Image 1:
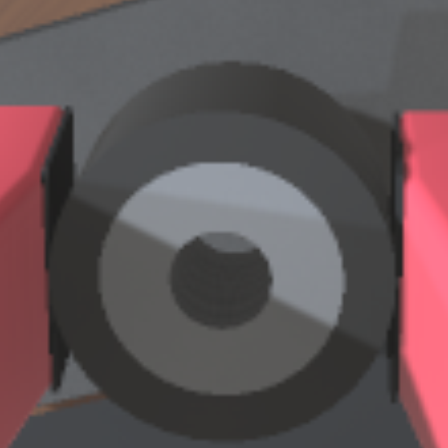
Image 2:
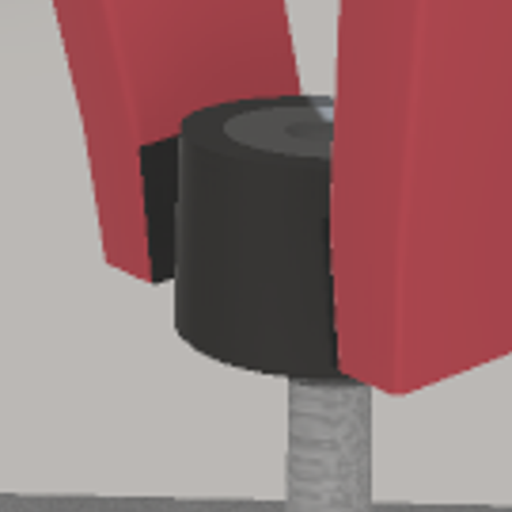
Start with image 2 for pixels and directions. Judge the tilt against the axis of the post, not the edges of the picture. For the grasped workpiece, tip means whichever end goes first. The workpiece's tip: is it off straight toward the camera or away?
Away, by 8°.

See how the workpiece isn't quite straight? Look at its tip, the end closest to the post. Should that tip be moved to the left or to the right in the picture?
Right

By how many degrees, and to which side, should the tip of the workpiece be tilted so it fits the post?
2° to the right

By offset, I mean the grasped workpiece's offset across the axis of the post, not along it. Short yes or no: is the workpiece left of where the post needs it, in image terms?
Yes

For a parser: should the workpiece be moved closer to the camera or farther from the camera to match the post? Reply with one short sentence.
It should be moved closer to the camera.

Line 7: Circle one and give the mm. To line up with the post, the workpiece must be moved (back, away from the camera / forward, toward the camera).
Forward, toward the camera, 1.4 mm
